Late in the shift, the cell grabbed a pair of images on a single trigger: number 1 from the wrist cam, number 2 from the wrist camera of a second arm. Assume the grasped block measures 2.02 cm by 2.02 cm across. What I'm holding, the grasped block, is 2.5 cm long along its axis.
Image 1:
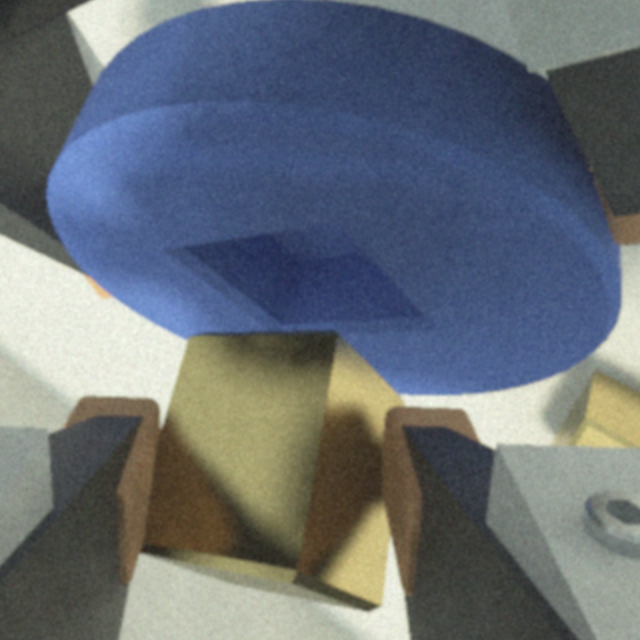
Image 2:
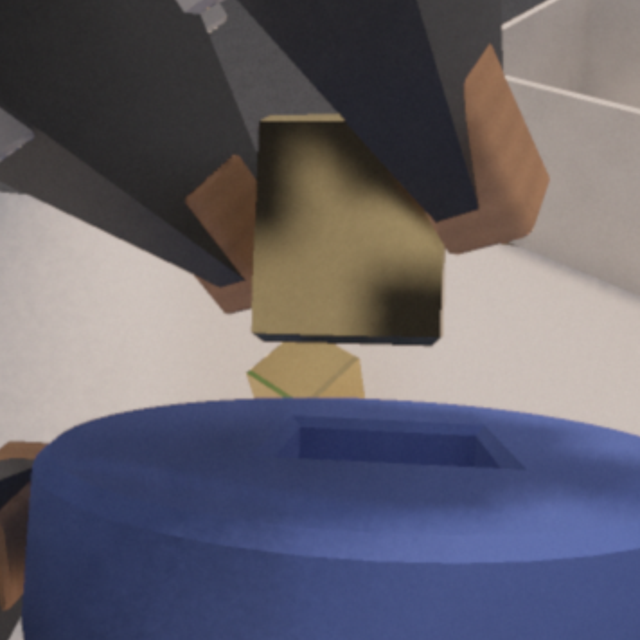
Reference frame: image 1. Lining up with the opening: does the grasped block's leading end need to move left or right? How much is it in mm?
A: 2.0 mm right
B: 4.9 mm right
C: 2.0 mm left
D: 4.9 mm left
C

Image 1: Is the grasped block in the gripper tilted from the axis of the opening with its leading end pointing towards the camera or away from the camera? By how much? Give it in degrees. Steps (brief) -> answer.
If it were straight, the grasped block would be seen about 71° from end-on
It's seen about 70° from end-on
Its tail end leans 71 - 70 = 1° towards the camera, so its leading end points away from the camera
=> 1° away

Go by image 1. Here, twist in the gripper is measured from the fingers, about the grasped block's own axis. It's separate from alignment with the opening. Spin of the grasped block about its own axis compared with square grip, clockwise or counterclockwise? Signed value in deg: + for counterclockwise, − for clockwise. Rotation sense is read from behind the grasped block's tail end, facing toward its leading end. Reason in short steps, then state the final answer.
Across its leading end, its midline runs from (240, 362) to (368, 363)
Square in the fingers, that would run from (229, 347) to (373, 377)
So it's rolled about 30° counterclockwise
=> 30

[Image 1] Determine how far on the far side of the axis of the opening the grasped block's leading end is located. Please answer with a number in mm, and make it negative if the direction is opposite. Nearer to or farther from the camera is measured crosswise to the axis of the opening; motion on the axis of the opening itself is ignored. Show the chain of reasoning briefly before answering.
Image 1: leading end at (300, 362), opening at (301, 290)
Image 2: leading end at (358, 342), opening at (388, 437)
Let g be the gap along the axis, d the offset away from image 1's camera, and s the offset to the right in image 1
s ≈ 2.0 mm
In image 1 it looks 8.7 mm out along the axis: 0.91 g + 0.42 d = 8.7
In image 2 it looks -4.2 mm across the axis (right is positive): 0.62 d - 0.79 s = -4.2
Solving: g = 11.5 mm, d = -4.2 mm
=> -4.2

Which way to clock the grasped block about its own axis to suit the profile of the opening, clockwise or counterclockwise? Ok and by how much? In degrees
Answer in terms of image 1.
6° counterclockwise

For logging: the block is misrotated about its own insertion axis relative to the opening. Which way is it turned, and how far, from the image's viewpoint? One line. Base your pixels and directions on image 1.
clockwise 6 degrees

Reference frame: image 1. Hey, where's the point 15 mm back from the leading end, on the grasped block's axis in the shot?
(275, 487)

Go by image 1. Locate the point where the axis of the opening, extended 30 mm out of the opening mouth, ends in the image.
(247, 519)

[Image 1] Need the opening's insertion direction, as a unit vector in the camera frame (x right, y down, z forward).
[0.23, -0.83, 0.50]

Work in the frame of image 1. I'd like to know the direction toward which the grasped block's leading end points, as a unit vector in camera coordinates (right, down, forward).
[0.21, -0.83, 0.52]

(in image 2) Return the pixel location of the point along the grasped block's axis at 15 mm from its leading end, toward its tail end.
(362, 219)

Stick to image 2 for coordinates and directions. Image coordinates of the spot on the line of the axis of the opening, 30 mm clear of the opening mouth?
(400, 196)

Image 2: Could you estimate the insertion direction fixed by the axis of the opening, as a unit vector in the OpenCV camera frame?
[-0.05, 1.00, -0.04]

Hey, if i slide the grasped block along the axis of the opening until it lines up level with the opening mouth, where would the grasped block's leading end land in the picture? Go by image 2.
(353, 438)

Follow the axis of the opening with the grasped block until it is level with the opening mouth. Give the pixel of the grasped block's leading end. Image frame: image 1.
(319, 280)
